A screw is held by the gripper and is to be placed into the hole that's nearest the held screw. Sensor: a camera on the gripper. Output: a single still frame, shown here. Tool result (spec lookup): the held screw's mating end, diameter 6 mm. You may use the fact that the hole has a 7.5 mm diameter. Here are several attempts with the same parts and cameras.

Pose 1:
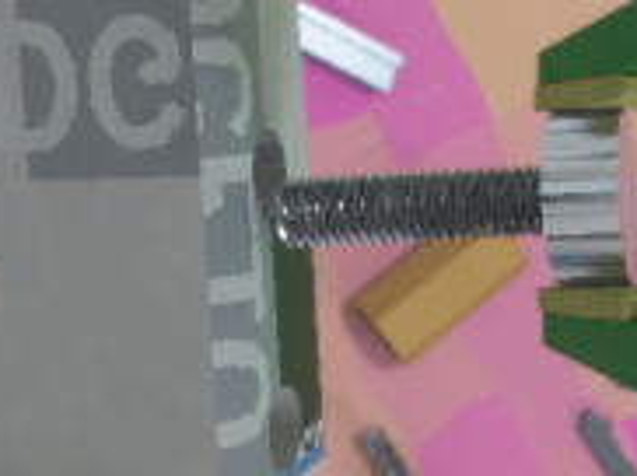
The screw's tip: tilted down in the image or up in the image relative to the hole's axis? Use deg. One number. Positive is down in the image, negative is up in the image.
1
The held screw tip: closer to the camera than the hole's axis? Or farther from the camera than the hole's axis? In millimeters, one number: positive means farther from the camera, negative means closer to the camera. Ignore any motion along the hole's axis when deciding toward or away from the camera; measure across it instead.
-0.7
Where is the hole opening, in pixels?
(269, 172)

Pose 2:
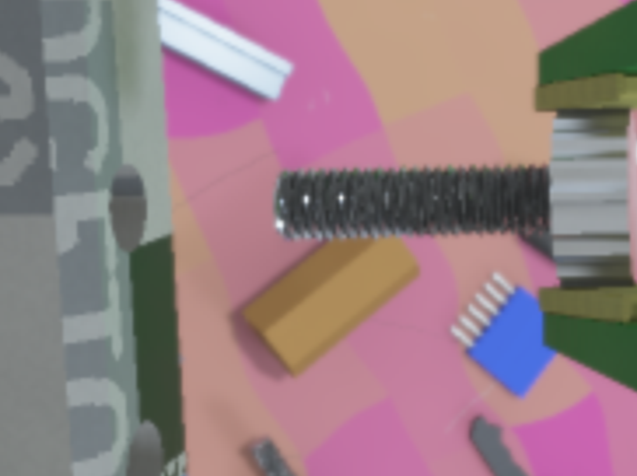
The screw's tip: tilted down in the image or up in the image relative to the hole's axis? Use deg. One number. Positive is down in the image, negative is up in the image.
0
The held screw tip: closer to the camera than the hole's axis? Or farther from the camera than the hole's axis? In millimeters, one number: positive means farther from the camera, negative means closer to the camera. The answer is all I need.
0.0
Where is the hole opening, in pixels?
(128, 207)

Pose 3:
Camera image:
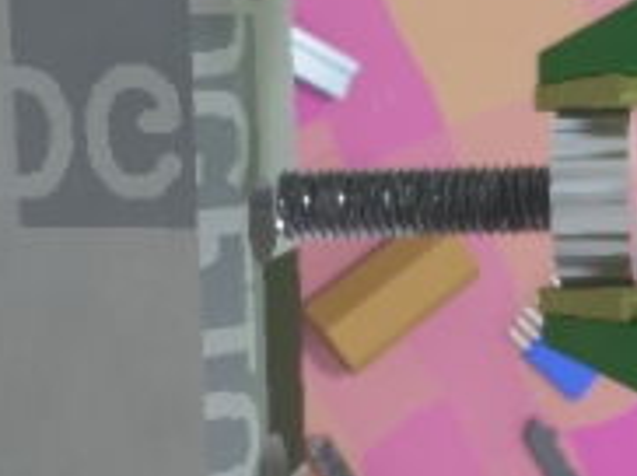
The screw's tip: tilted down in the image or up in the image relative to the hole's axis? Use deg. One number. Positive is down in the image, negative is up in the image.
1
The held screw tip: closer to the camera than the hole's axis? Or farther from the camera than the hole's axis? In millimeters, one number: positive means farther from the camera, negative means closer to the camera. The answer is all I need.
-2.0
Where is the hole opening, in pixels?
(263, 221)

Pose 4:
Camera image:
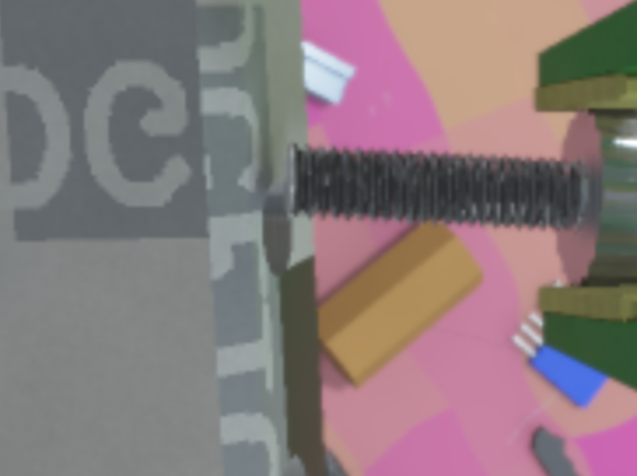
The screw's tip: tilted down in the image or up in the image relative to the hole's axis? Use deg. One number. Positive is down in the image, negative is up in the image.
-4
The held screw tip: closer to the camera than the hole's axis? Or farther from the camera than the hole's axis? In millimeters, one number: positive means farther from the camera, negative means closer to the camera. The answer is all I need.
-2.5
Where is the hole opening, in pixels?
(278, 228)
